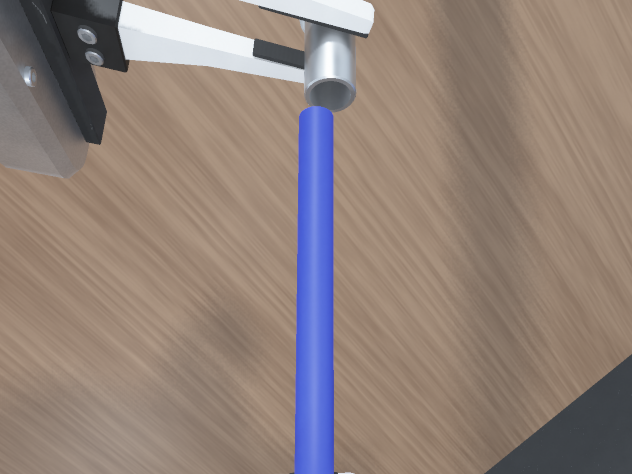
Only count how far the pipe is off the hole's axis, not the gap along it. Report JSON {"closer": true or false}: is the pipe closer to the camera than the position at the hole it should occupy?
{"closer": true}
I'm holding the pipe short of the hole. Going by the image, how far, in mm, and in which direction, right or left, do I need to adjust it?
3.8 mm, right
